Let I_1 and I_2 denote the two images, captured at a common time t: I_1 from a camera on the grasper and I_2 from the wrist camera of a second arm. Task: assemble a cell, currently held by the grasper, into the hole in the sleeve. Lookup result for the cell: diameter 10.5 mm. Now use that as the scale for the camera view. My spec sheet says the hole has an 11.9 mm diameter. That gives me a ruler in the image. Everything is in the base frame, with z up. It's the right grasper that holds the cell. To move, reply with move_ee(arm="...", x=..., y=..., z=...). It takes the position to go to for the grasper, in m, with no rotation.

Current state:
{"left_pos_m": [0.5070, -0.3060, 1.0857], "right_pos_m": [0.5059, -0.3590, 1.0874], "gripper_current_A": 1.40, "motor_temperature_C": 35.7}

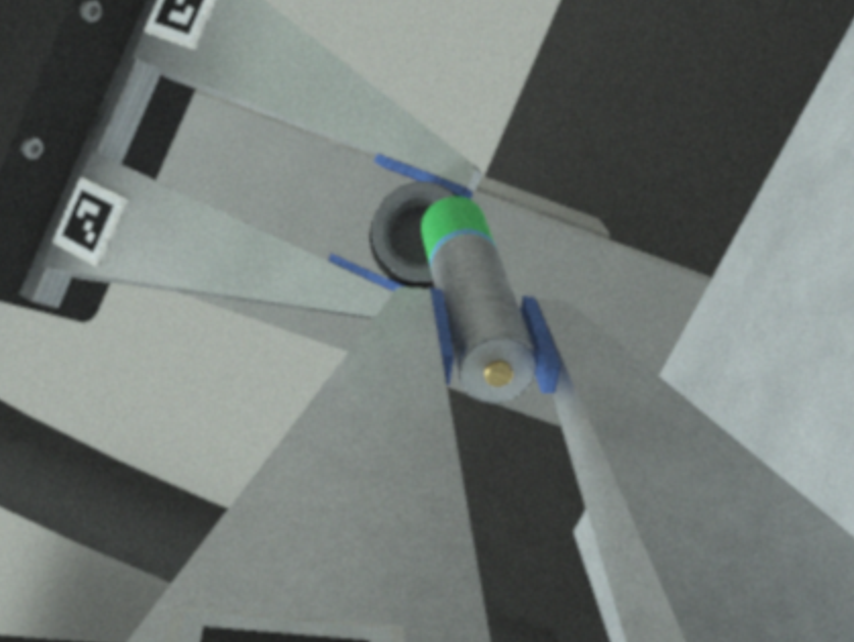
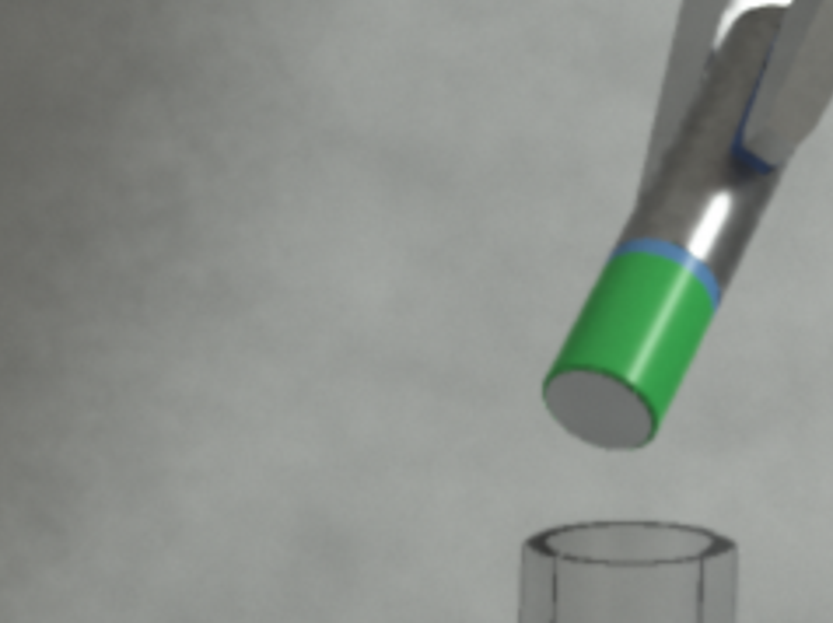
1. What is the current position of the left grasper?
[0.5070, -0.3060, 1.0857]

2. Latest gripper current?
1.40 A

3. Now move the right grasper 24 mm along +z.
move_ee(arm="right", x=0.5059, y=-0.3590, z=1.1114)
